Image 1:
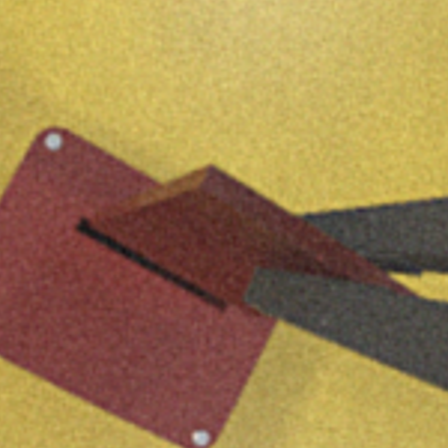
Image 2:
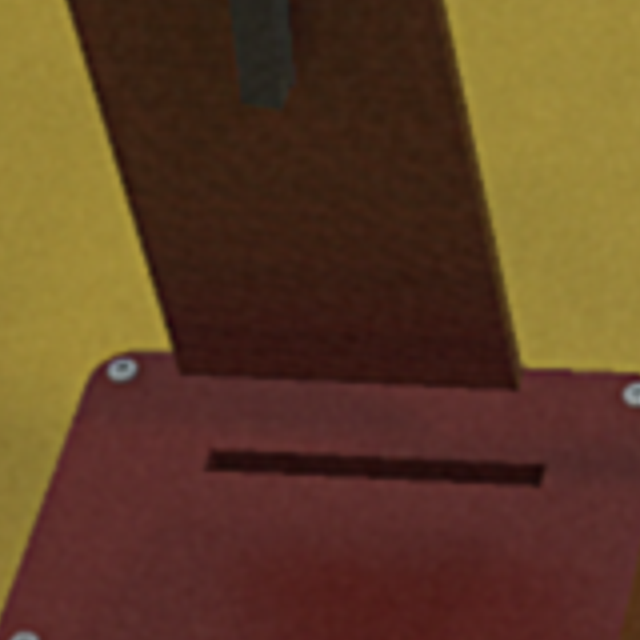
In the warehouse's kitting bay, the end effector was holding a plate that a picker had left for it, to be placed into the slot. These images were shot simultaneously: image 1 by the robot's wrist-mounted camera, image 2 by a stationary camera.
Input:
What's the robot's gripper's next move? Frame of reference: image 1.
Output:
It's lined up and straight, so push it straight in.
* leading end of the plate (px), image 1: [175, 265]
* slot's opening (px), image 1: [155, 265]
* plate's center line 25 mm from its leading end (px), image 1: [206, 264]
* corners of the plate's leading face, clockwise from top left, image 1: [95, 211], [256, 302], [249, 315], [88, 224]
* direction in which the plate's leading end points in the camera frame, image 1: [-0.18, 0.03, 0.98]
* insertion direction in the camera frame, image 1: [-0.17, 0.03, 0.98]
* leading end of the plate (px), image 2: [351, 375]
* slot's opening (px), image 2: [374, 467]
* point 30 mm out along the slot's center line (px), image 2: [338, 327]
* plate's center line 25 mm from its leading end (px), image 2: [320, 252]
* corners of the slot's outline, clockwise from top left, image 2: [211, 447], [545, 463], [539, 486], [203, 470]
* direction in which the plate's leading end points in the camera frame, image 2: [0.00, 0.66, 0.75]
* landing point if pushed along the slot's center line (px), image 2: [375, 466]
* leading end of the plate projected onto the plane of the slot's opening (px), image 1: [155, 265]
